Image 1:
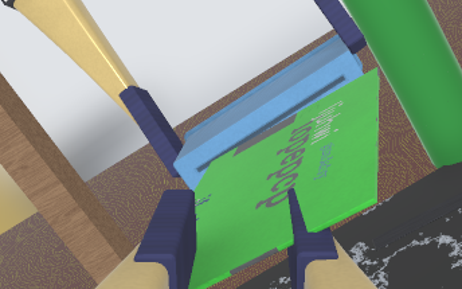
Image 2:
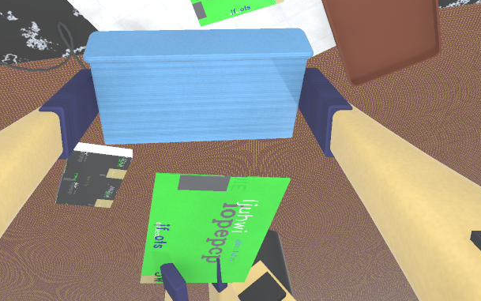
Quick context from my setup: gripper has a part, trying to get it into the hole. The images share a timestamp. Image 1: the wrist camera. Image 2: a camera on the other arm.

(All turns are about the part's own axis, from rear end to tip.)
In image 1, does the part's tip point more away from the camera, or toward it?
Away
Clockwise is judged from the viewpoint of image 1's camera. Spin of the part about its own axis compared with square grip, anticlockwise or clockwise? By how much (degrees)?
Anticlockwise, 32°
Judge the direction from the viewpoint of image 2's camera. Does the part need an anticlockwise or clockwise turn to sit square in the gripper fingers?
Anticlockwise
